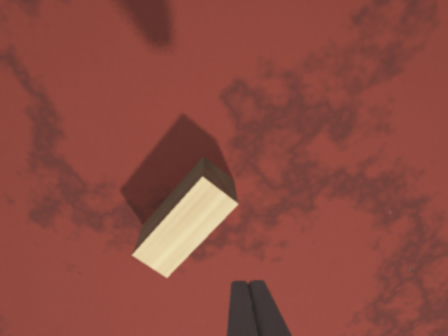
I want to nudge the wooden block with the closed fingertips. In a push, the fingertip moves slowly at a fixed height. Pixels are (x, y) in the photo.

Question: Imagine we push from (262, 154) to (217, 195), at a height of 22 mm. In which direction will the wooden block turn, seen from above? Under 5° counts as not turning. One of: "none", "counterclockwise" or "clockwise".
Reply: none
